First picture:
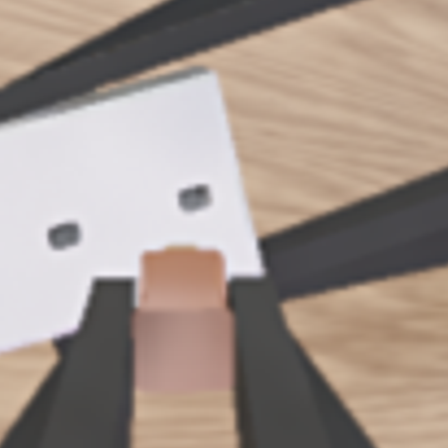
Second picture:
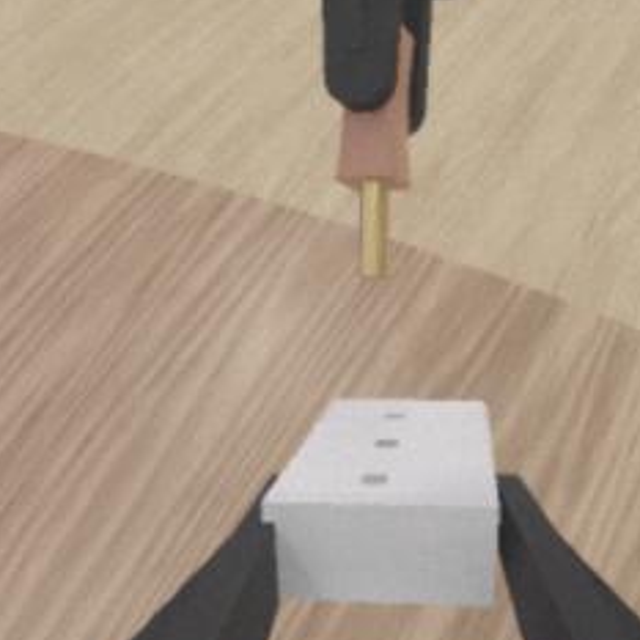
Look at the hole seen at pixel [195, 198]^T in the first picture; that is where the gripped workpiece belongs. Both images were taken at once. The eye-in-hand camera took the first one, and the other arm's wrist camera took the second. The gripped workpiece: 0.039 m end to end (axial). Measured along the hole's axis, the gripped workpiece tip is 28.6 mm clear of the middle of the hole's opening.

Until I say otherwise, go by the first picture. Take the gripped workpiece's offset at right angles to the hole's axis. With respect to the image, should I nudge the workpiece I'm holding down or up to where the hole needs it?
up
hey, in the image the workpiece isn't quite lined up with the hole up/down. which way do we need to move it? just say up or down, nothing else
up
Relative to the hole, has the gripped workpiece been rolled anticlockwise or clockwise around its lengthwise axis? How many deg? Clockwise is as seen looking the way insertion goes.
Unclear from this view: somewhere between 32° clockwise and 1° anticlockwise. I'd look again from closer, or from another side.
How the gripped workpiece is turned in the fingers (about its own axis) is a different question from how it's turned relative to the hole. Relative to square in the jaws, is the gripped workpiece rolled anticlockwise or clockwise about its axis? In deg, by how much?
Hard to tell from this view: somewhere between 23° clockwise and 10° anticlockwise. I'd look again from closer, or from another side.
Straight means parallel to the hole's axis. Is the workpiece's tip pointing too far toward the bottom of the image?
No
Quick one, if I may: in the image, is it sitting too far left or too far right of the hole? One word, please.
left
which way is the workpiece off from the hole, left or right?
left
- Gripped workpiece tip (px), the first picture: (181, 255)
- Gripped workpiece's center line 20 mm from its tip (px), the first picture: (182, 299)
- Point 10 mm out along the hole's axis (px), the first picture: (207, 210)
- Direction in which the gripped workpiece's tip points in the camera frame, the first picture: [-0.03, -0.30, 0.95]
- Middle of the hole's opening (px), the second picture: (374, 479)
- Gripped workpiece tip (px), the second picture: (373, 278)
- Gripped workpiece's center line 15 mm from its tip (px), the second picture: (374, 178)
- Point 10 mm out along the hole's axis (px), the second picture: (373, 412)
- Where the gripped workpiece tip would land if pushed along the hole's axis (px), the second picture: (374, 465)
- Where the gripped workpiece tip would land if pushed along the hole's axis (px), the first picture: (150, 215)
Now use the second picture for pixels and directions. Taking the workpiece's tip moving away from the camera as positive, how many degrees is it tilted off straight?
-10°
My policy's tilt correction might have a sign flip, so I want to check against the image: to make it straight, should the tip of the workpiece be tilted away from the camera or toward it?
The tip should be tilted away from the camera.
